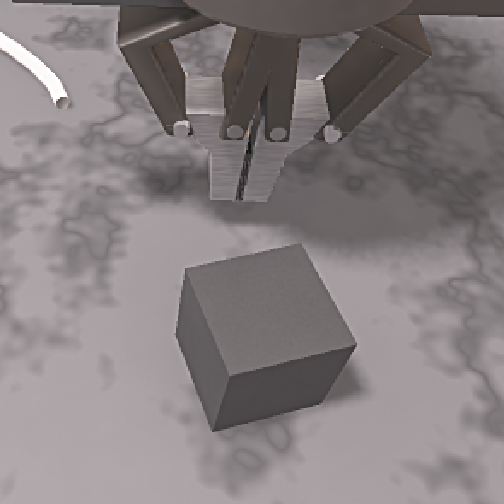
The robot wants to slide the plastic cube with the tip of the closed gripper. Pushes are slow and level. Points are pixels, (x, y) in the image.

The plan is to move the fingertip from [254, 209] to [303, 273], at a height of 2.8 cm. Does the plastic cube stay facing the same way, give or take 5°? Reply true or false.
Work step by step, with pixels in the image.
In the image, it goes mostly down.
The center of mass is at [255, 339]. Projected to the push's height, it's at [264, 314].
The push's line passes right of the center of mass.
Pushing down, right of the center of mass, turns it clockwise.
Answer: false
